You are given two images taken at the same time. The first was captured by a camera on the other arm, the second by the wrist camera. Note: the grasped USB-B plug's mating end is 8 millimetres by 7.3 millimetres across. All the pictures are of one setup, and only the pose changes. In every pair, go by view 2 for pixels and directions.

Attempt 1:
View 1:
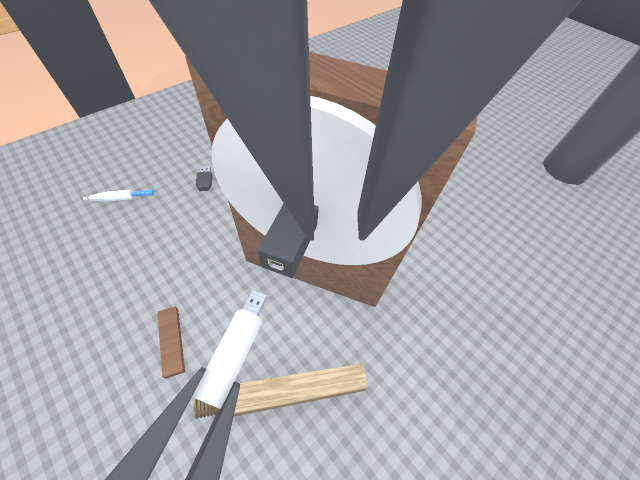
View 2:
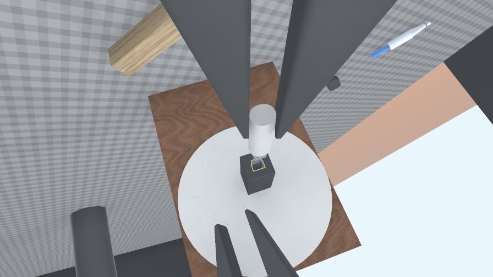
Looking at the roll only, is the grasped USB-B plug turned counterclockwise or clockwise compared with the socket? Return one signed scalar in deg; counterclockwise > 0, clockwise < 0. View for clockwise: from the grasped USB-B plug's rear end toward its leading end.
0

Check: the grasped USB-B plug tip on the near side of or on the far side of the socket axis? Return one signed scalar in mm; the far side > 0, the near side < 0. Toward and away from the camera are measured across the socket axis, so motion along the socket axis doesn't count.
0

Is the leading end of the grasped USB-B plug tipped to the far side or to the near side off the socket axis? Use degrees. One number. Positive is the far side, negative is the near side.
0

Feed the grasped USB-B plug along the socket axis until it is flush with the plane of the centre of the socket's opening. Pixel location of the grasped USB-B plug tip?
(257, 164)

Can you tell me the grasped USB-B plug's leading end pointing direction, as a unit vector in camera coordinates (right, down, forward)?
[0.00, 0.41, 0.91]

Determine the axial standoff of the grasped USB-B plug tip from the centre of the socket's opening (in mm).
19 mm

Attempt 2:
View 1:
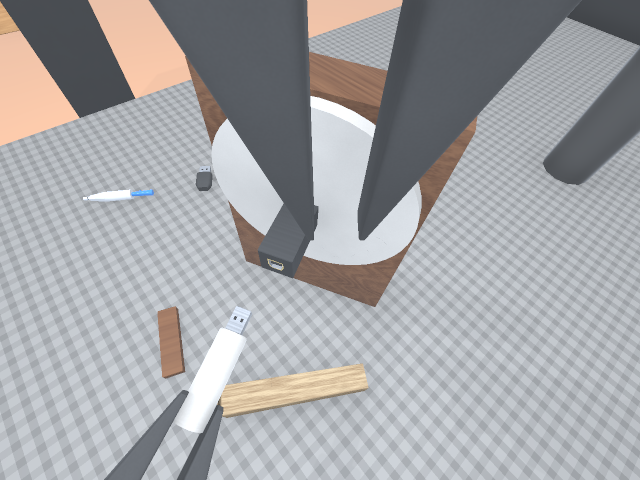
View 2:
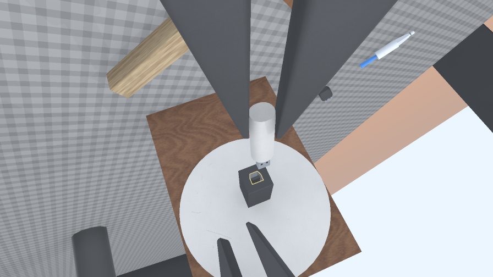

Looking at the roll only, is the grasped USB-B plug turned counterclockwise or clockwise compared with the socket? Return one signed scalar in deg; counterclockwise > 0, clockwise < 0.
-1

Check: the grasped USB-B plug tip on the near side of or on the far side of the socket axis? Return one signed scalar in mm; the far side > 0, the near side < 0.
0

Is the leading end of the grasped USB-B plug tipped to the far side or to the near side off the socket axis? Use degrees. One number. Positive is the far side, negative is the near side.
-6

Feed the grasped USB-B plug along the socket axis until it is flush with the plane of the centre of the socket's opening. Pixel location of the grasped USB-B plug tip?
(260, 178)

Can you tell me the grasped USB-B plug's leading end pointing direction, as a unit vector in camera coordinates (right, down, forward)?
[0.05, 0.54, 0.84]

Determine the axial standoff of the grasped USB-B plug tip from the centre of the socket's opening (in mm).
30 mm

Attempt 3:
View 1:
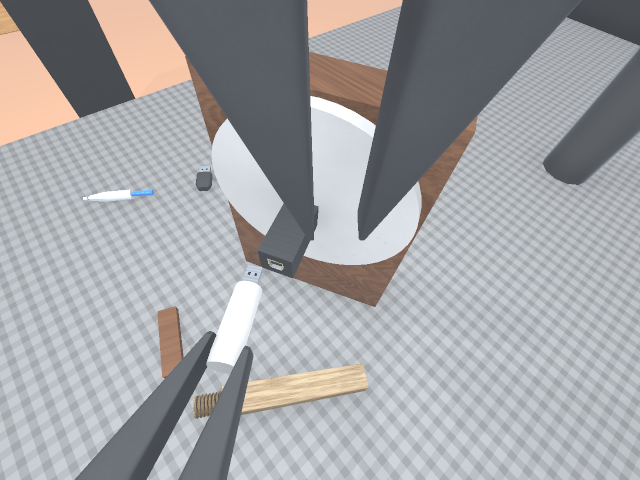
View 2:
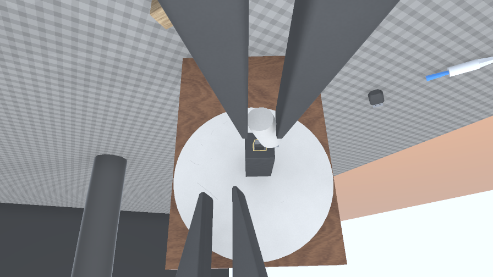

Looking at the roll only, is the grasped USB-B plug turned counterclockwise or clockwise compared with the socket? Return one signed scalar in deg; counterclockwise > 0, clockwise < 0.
-1

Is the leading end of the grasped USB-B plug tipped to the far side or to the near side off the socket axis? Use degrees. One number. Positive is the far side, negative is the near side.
13

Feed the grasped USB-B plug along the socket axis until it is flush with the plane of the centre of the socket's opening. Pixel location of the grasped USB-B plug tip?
(272, 146)

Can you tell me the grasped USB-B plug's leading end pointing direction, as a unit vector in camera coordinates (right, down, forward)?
[0.21, 0.23, 0.95]

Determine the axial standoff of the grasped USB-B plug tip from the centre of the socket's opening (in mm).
7 mm
